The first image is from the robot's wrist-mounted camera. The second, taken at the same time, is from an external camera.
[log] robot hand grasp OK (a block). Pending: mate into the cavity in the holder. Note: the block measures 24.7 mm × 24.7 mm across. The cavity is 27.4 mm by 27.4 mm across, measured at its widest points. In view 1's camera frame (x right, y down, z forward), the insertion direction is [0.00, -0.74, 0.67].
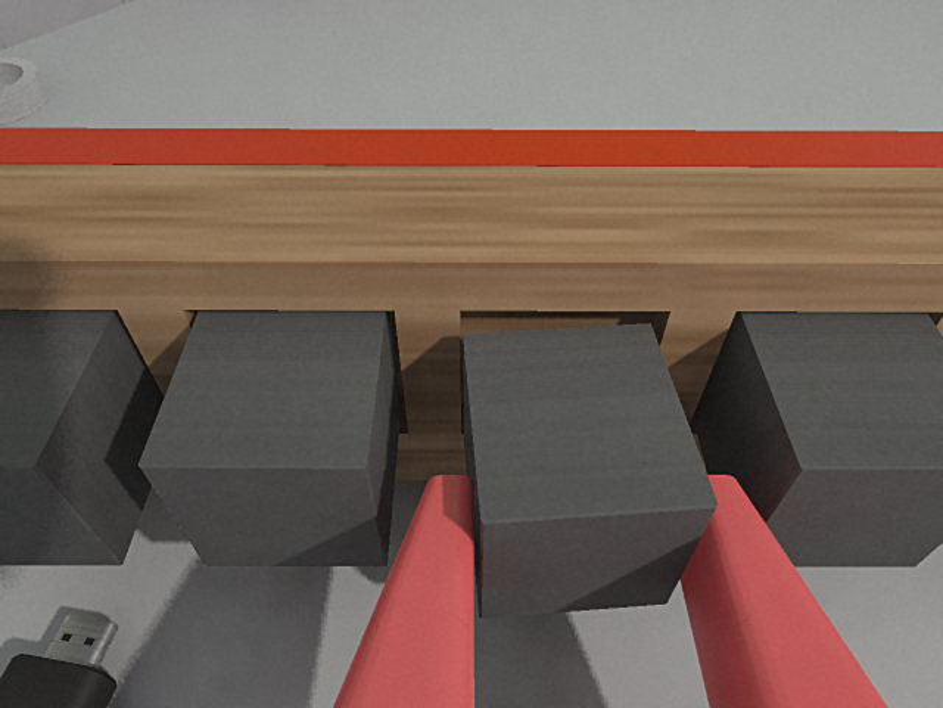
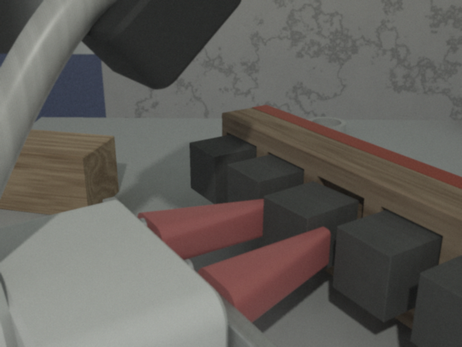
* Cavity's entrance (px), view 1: (555, 379)
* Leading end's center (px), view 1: (549, 388)
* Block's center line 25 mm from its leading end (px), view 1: (582, 549)
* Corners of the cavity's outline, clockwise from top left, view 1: (459, 310), (670, 311), (632, 434), (461, 434)
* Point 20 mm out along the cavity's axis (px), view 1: (568, 501)
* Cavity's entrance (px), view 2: (337, 217)
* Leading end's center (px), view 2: (333, 218)
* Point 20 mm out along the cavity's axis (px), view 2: (299, 229)
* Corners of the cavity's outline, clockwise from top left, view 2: (317, 175), (364, 198), (358, 260), (313, 233)
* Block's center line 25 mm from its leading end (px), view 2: (288, 234)
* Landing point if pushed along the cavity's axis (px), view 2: (335, 217)
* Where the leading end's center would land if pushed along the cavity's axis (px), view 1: (548, 381)
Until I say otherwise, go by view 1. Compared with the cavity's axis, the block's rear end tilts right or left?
Right
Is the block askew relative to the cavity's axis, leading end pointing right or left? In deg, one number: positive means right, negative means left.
-5
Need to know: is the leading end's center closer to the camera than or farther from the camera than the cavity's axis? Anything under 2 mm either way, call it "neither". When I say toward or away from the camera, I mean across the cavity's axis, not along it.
neither
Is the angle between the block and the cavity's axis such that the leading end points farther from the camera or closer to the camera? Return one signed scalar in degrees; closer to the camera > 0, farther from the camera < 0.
0
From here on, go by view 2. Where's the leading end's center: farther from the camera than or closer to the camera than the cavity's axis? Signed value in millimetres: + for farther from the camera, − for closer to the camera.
1
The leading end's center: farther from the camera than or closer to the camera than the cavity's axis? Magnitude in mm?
Farther, 1 mm
